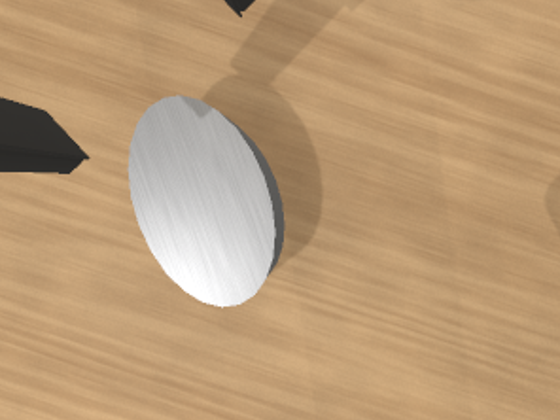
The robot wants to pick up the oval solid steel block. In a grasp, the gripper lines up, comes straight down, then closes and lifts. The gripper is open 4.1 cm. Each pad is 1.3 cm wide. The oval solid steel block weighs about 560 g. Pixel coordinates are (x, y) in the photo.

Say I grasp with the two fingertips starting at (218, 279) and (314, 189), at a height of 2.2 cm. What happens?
A finger hits the oval solid steel block on the way in.
